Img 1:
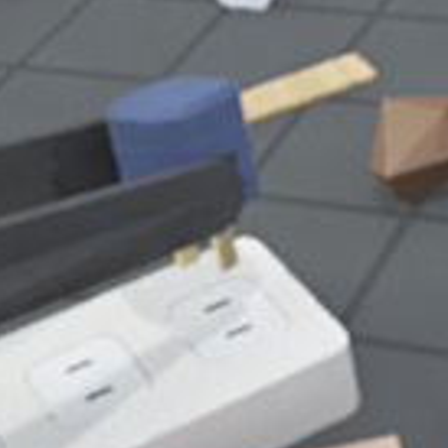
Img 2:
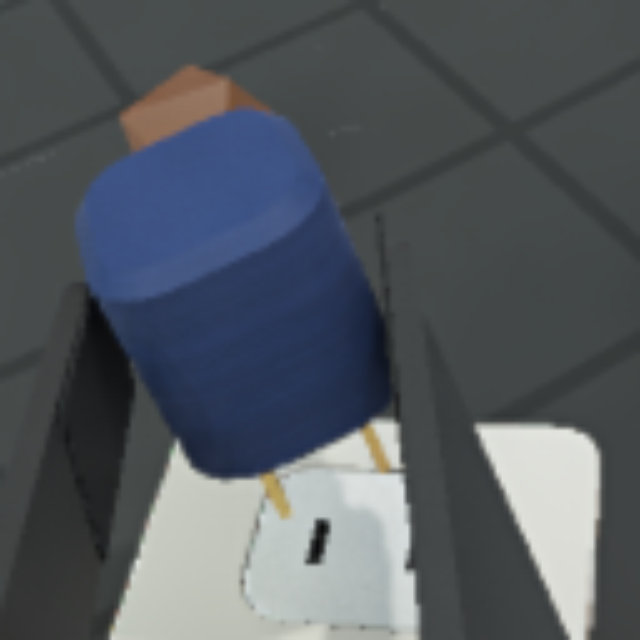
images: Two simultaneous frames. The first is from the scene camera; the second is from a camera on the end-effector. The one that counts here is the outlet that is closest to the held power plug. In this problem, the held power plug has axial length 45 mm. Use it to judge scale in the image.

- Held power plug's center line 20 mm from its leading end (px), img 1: (193, 191)
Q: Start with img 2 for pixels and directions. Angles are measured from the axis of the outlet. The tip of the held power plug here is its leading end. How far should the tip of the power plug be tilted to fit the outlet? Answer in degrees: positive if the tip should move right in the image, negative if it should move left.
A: -10.4°
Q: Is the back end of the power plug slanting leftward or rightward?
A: It slants leftward.
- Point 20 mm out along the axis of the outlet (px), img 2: (348, 451)
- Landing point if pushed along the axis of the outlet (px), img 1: (221, 313)
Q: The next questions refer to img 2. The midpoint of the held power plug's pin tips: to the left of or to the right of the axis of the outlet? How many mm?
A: 2.7 mm left
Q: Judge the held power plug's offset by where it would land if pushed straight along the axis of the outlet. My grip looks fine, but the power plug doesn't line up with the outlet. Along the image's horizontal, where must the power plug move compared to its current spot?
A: To the right of it.
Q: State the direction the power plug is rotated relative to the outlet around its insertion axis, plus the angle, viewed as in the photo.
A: counterclockwise, 29.0°
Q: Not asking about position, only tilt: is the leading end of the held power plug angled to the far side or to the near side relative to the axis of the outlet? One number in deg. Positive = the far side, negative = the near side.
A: -10.6
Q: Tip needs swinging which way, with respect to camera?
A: Away from the camera.
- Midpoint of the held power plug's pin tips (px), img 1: (209, 267)
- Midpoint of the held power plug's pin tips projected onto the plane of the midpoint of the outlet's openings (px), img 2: (345, 546)
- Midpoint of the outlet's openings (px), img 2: (367, 545)
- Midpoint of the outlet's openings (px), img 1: (227, 318)
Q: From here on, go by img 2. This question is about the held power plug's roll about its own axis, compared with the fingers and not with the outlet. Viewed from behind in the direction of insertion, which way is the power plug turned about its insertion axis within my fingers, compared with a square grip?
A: Anticlockwise
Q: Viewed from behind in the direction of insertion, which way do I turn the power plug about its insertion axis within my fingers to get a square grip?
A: Clockwise
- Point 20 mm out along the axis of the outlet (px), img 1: (211, 254)
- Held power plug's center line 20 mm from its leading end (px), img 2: (271, 360)
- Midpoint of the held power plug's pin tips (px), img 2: (331, 480)
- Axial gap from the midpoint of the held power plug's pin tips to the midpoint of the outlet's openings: 14.4 mm
